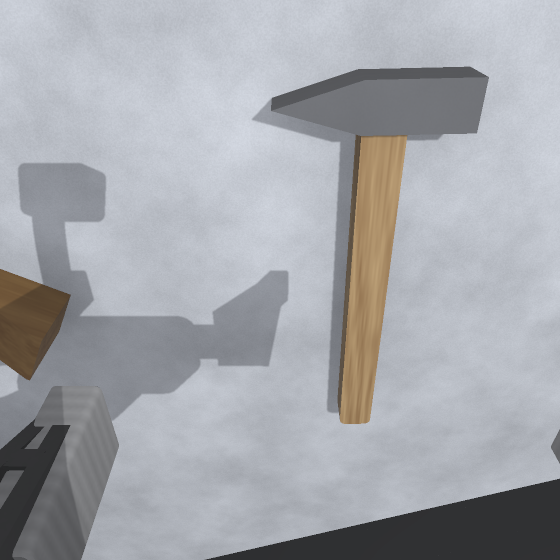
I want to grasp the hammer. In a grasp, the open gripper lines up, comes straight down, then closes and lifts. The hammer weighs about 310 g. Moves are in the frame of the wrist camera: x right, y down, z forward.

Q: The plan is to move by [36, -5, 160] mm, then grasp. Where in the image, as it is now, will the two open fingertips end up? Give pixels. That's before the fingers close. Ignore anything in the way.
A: [281, 323] and [454, 324]

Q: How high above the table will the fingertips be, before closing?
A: 21 mm

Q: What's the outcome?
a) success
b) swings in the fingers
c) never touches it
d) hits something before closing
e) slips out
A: c

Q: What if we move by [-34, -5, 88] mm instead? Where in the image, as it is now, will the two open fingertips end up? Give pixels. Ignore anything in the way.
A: [106, 339] and [345, 339]

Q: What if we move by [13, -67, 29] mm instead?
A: [197, 142] and [546, 142]
